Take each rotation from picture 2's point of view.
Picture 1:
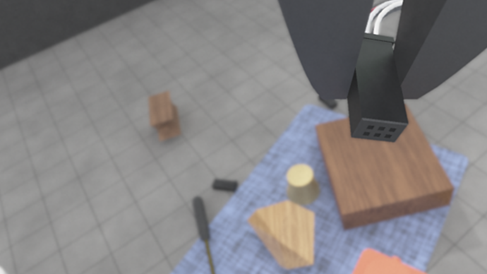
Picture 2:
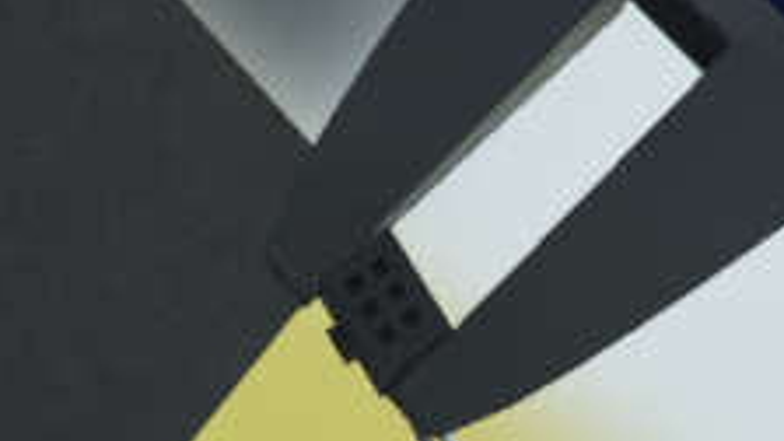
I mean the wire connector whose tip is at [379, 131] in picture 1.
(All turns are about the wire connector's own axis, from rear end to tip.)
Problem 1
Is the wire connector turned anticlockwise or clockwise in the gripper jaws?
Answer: Clockwise
